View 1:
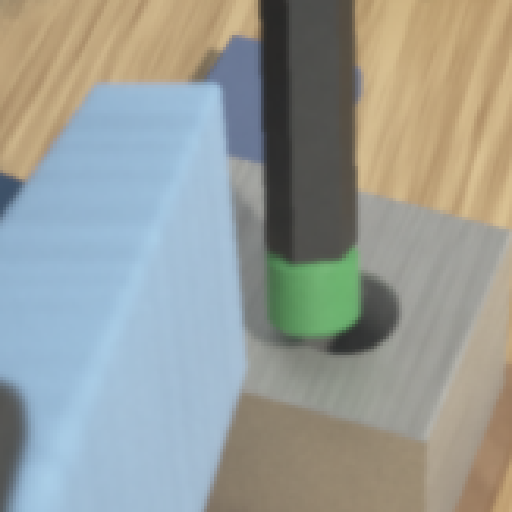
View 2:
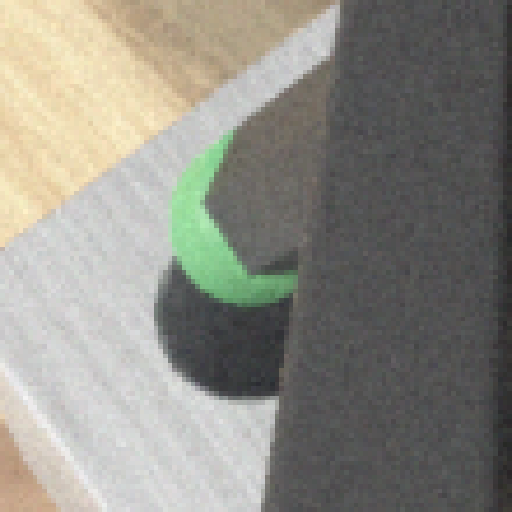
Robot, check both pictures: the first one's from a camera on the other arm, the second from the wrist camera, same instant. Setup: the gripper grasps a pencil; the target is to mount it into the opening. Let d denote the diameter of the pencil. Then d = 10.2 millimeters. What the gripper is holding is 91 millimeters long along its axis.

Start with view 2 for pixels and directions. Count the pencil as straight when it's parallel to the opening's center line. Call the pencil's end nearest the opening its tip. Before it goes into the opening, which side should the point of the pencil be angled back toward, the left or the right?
It should be angled back toward the right.

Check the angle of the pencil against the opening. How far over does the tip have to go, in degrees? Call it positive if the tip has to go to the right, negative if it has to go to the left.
+17°

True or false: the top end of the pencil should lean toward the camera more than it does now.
False

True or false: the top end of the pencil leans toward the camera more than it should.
True

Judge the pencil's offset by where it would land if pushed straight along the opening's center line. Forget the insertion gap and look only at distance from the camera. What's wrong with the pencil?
Too far from the camera.
